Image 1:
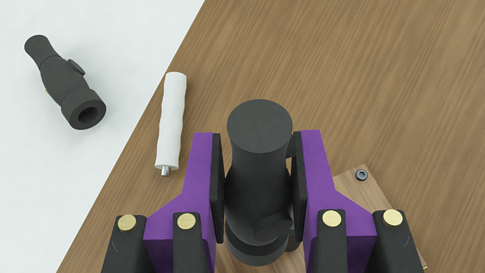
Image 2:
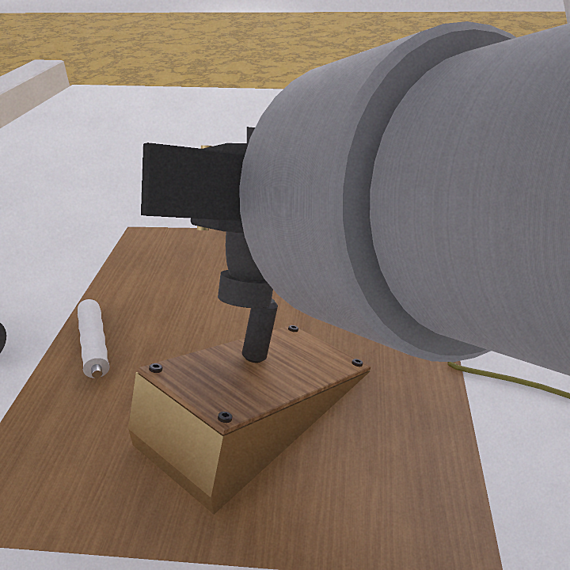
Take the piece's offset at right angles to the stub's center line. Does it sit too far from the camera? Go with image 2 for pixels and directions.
No.
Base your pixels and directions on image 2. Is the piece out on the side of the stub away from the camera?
No
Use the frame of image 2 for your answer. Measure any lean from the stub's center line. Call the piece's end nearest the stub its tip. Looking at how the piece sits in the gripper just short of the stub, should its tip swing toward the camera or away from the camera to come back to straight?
Its tip should swing 6° away from the camera.
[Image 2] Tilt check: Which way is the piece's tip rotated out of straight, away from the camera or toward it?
The tip is rotated 6° toward the camera.
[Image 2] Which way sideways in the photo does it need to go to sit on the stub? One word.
right
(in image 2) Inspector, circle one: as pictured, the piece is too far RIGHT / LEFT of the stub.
Left
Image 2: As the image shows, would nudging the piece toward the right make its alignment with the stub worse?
No
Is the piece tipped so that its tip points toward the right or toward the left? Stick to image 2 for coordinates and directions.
Its tip points toward the right.
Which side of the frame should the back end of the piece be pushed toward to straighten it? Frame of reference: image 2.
Right
